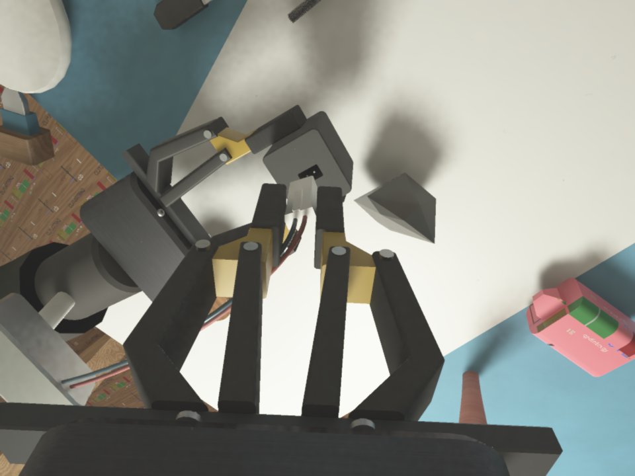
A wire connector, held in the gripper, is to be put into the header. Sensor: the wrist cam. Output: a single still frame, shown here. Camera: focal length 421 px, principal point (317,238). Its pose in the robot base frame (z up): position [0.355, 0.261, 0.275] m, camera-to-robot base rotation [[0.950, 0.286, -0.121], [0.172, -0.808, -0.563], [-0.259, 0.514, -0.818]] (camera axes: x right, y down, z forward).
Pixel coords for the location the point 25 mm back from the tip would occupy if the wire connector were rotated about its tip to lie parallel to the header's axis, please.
(296,205)

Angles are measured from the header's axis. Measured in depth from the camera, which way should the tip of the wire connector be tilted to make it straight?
Away from the camera

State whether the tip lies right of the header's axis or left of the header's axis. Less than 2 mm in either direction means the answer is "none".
none

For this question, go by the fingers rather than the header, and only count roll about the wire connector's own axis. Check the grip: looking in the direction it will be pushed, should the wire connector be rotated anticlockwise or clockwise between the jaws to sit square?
It should be rotated clockwise between the jaws.

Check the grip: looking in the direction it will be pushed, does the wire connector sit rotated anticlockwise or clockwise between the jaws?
It sits rotated anticlockwise between the jaws.

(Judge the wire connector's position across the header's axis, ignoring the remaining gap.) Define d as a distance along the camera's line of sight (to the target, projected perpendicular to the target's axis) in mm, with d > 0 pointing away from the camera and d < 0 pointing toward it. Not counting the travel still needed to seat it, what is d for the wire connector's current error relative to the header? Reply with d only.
-1.4

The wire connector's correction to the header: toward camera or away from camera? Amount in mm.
Away from camera, 1.4 mm.

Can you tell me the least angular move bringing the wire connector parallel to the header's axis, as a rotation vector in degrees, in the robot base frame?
[-6, -6, 2]

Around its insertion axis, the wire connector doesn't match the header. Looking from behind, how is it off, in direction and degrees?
Clockwise by 12°

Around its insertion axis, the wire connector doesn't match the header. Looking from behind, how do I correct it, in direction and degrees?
Counter-clockwise by 12°

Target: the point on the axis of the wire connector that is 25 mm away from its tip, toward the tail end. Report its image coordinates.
(300,212)

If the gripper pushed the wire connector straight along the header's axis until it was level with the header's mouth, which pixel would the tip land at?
(308,171)

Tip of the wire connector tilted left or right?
Left

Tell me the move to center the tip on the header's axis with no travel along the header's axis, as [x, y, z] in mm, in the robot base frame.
[1.3, -1.6, 0.0]

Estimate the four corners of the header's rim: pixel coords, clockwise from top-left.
(297,174), (316,163), (323,175), (304,185)

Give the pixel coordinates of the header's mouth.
(310,174)

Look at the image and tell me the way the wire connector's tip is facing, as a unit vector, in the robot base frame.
[-0.24, -0.01, -0.97]

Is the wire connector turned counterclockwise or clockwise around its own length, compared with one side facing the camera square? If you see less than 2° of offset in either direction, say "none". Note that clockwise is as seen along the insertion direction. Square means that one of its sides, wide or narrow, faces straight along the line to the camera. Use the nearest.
counterclockwise

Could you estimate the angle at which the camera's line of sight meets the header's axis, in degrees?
20°

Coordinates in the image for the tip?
(303,184)

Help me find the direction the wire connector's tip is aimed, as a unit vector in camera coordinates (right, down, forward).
[0.02, -0.56, 0.83]

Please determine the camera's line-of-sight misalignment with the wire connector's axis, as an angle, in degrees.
27°
